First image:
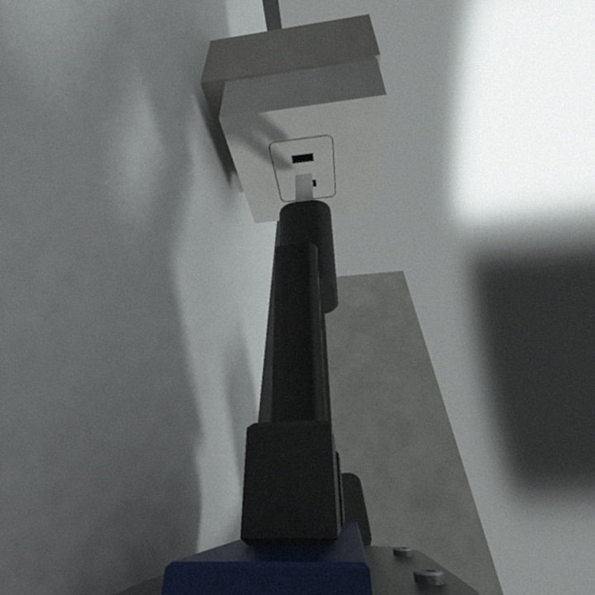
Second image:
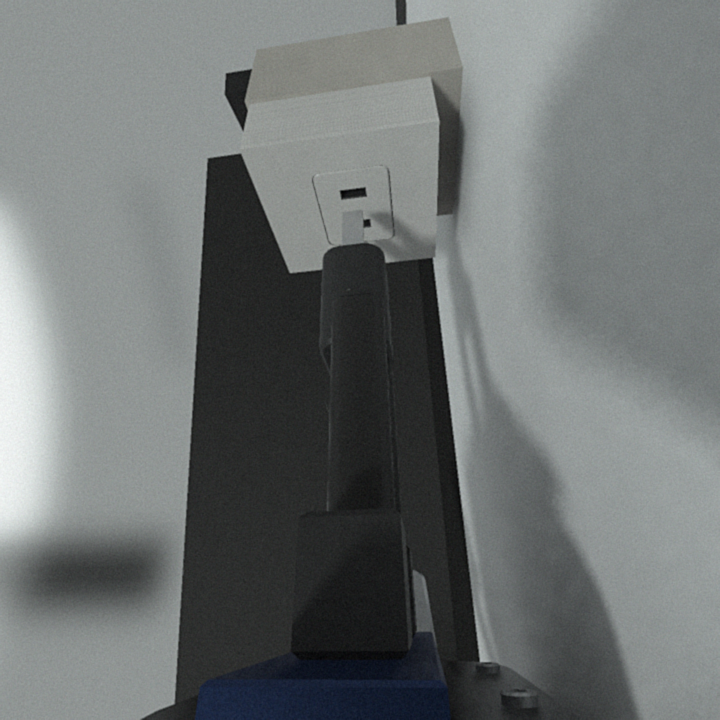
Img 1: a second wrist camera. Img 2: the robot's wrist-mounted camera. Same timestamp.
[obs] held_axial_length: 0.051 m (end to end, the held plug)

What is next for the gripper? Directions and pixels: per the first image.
It's lined up and straight, so slide it straight in.
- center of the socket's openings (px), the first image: [304, 171]
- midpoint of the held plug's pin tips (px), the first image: [305, 188]
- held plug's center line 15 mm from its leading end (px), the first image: [306, 216]
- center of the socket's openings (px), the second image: [356, 209]
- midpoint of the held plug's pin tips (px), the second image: [355, 227]
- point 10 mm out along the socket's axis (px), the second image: [356, 230]
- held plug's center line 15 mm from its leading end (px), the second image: [356, 261]
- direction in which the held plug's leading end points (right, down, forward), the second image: [-0.02, -0.86, 0.51]
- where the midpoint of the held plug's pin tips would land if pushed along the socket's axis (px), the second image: [355, 208]
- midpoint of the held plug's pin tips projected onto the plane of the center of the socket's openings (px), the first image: [305, 172]

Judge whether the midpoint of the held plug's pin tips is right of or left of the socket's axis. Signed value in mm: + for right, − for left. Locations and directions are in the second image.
0
